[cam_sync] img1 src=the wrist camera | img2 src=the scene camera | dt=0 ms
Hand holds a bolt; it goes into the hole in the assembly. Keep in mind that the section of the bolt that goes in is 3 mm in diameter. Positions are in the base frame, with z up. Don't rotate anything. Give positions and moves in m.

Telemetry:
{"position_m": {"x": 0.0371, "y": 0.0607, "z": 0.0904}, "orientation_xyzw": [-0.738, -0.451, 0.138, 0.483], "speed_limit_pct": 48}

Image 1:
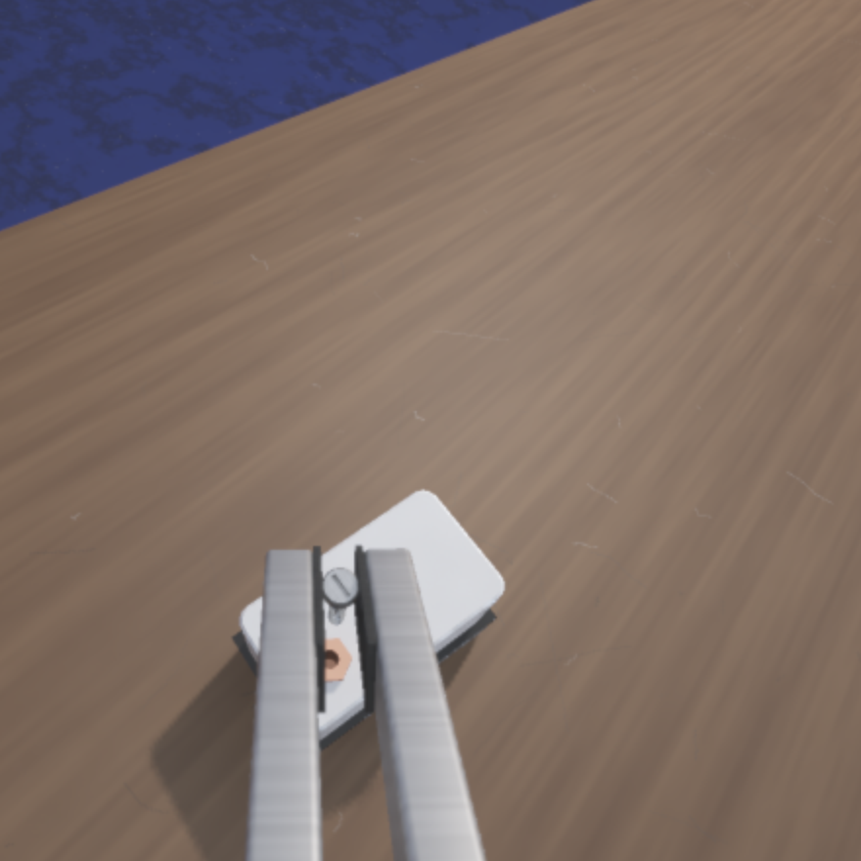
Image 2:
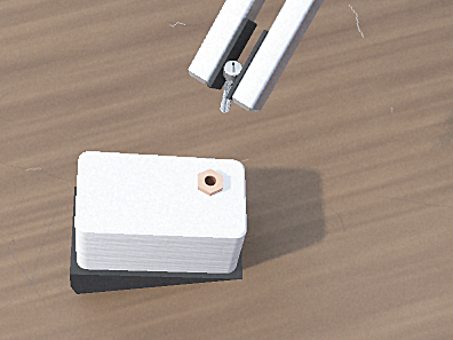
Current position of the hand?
{"x": 0.0371, "y": 0.0607, "z": 0.0904}
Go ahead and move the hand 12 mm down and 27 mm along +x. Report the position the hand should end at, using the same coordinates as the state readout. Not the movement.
{"x": 0.0641, "y": 0.0607, "z": 0.0784}
